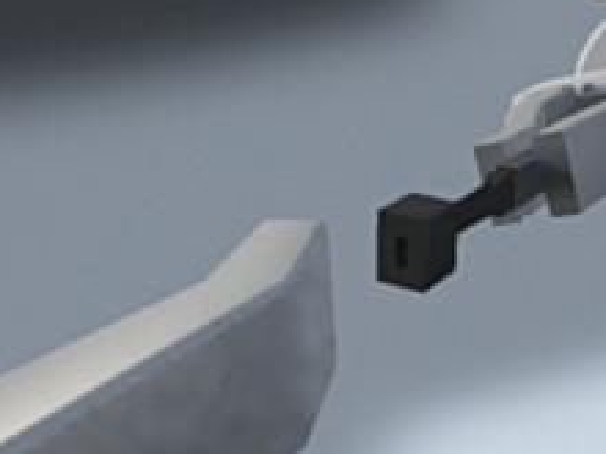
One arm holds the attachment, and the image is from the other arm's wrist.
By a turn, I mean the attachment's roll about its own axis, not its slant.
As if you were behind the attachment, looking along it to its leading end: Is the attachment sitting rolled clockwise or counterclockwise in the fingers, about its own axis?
Counterclockwise

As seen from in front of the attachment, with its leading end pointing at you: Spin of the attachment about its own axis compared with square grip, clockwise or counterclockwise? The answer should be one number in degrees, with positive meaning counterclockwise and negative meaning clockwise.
-20

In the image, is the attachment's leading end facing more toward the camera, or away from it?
Toward
